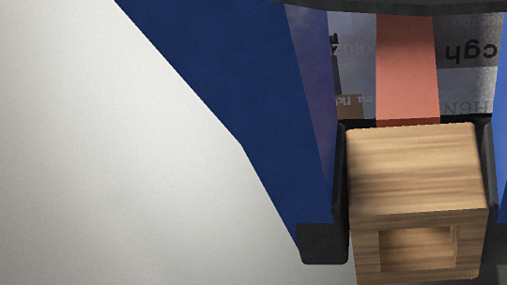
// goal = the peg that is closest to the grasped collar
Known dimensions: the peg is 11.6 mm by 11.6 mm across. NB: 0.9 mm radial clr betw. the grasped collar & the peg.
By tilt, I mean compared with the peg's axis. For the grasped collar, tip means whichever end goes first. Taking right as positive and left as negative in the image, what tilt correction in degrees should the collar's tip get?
2.9°

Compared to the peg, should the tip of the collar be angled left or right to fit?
Right.

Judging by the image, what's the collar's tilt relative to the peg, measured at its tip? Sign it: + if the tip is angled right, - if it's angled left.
-2.9°

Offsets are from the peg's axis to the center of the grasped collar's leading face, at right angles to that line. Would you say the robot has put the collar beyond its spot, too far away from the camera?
Yes

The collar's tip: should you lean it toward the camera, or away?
away

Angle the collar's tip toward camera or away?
away

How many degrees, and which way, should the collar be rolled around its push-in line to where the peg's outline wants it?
1.7° counterclockwise.

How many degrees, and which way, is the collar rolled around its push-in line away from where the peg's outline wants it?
1.7° clockwise.
